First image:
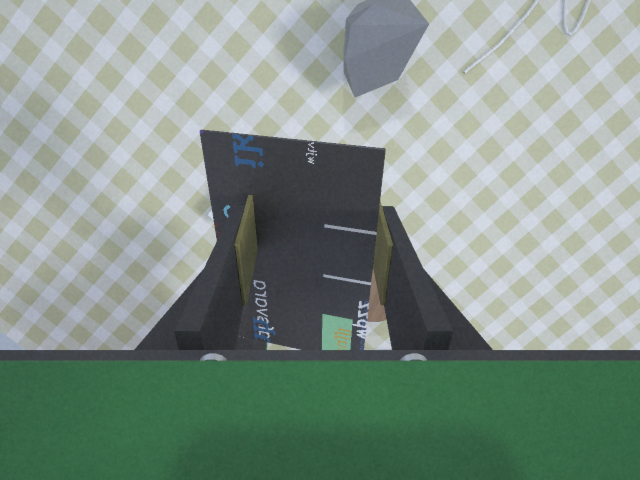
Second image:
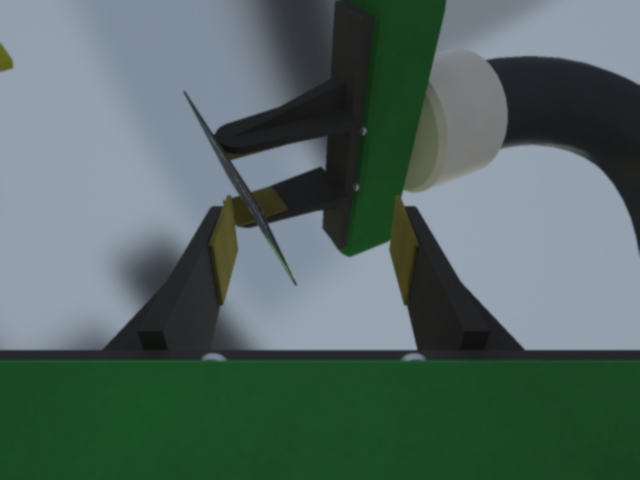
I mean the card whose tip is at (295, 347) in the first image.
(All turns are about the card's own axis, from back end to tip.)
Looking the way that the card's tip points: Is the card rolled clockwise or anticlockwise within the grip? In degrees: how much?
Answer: 15° clockwise
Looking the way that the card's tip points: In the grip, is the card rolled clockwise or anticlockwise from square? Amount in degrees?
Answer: 15° clockwise
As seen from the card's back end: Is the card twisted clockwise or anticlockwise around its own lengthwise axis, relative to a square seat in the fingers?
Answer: Clockwise
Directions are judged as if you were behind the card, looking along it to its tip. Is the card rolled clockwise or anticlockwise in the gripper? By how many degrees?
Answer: 15° clockwise
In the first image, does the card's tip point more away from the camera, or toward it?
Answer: Away
